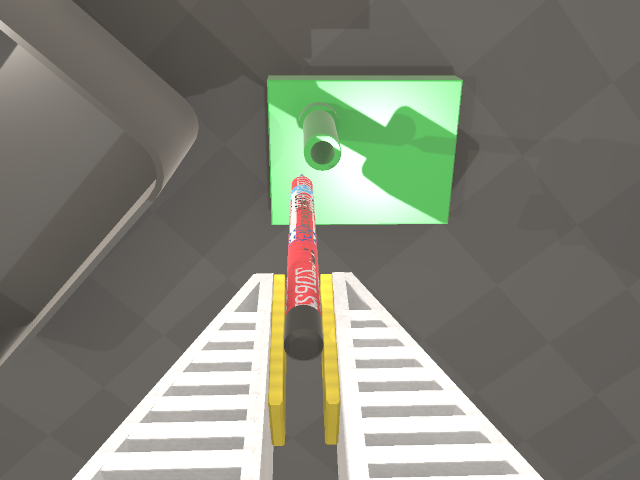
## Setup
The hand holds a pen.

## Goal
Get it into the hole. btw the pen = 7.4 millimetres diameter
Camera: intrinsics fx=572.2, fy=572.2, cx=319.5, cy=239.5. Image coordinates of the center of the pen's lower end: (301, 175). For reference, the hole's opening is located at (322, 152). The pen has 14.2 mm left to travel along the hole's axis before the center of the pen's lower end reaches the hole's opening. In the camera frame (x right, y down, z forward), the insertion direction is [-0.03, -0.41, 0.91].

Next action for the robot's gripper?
Shift the pen 8 mm to the right and 4 mm nearer to the camera. Then slide it straight in.
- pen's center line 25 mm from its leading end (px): (302, 199)
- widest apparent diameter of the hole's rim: 24 px
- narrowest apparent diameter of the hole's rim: 23 px
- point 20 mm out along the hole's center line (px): (324, 168)
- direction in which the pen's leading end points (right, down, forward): [-0.03, -0.41, 0.91]
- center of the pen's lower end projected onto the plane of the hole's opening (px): (301, 163)
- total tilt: 0°
